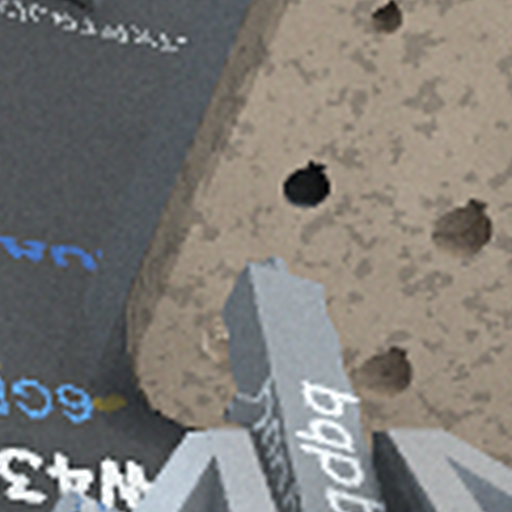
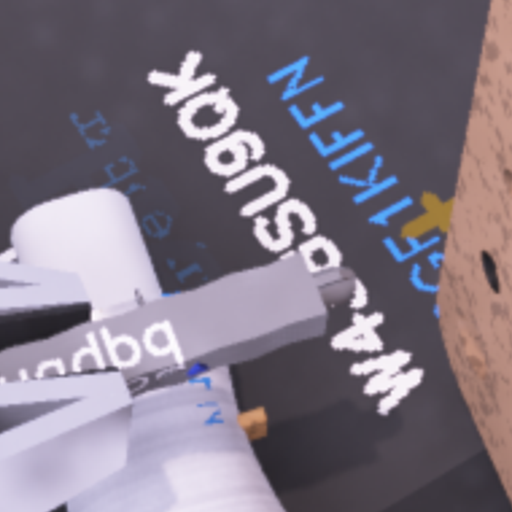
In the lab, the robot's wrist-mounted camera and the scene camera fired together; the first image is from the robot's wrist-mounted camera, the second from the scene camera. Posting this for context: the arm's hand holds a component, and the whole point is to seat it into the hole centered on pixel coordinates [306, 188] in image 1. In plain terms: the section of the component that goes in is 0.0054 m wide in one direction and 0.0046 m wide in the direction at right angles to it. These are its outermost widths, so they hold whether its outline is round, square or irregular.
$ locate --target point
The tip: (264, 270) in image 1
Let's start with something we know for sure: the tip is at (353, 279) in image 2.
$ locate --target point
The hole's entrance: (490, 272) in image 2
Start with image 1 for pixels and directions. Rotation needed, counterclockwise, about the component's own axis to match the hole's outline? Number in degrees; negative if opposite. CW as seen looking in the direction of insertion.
+2
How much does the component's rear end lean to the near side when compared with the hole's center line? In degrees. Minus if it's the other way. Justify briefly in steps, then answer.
Tip at (264, 270)
30 mm back along its center line: (311, 468)
If it were straight, that would be at (311, 468)
The difference has a component of 0.0 px to the far side
At about 8.78 px/mm, that's 0.0 / 8.78 = 0.0 mm
Its rear end leans asin(0.0 / 30) = 0° that way
Answer: 0
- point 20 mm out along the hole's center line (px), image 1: (338, 289)
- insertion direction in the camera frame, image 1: [-0.01, -0.45, 0.89]
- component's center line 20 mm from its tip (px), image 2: (195, 332)
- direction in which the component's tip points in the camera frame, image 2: [0.93, -0.31, 0.21]
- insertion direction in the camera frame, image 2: [0.93, -0.31, 0.21]
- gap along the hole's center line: 14.9 mm
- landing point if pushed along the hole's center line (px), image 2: (467, 240)
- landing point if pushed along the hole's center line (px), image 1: (247, 197)
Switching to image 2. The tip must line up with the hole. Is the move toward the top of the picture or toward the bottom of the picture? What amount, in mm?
down, 4.5 mm
